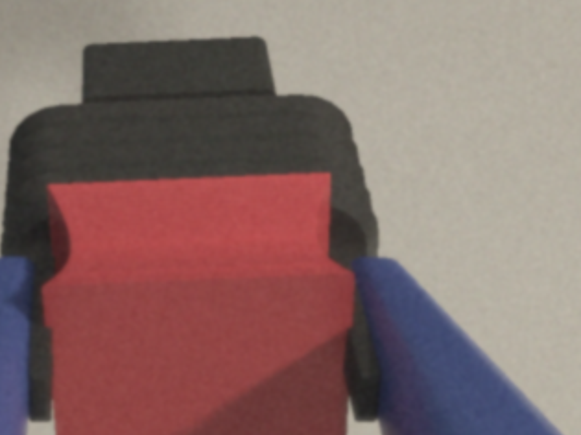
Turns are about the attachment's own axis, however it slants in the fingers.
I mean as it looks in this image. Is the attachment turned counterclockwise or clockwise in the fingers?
counterclockwise
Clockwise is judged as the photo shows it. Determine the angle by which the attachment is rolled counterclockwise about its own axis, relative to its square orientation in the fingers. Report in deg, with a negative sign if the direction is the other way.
3
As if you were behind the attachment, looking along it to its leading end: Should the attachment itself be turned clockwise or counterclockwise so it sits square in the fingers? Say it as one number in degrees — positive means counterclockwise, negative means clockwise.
-3
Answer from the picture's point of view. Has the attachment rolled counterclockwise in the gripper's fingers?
yes
